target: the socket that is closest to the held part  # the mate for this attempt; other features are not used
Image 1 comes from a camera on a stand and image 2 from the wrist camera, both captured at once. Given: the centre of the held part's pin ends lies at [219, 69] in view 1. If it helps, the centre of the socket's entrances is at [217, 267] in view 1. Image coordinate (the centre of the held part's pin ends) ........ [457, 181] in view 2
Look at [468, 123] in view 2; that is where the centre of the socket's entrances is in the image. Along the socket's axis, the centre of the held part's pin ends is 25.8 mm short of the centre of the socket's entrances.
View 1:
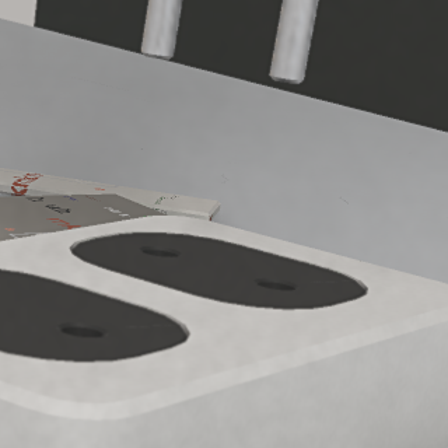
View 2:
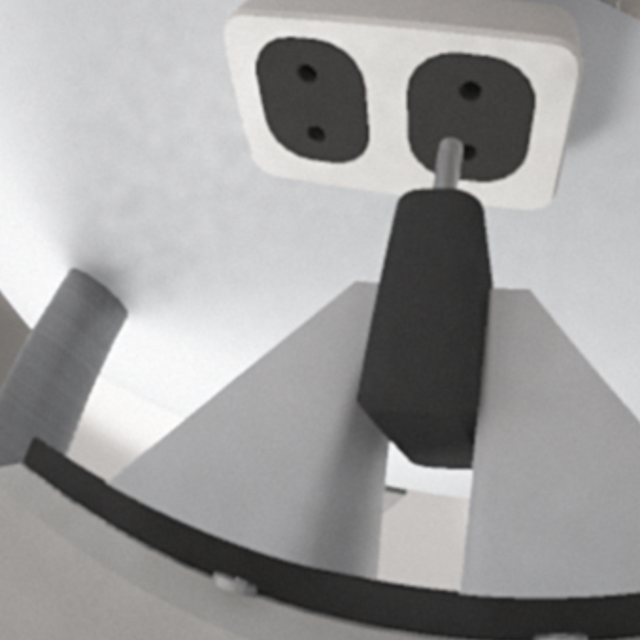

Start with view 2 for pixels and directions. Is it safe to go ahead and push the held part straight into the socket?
No. Swing the held part's back end 3° to the left, pivoting on its tip. Roll it 8° clockwise, as seen from its back end. Move the held part 4.4 mm away from the viewer. Then guide it straight in.
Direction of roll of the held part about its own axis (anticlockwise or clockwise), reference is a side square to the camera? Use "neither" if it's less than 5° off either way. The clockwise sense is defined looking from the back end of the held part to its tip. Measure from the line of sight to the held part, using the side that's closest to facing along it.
anticlockwise
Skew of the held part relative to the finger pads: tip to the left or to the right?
left
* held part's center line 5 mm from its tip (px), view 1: [226, 30]
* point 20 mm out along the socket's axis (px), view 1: [239, 119]
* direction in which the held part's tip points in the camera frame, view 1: [-0.13, 0.93, 0.33]
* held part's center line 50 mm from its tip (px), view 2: [433, 426]
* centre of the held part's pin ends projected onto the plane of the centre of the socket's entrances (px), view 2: [471, 109]
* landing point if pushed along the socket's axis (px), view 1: [192, 259]
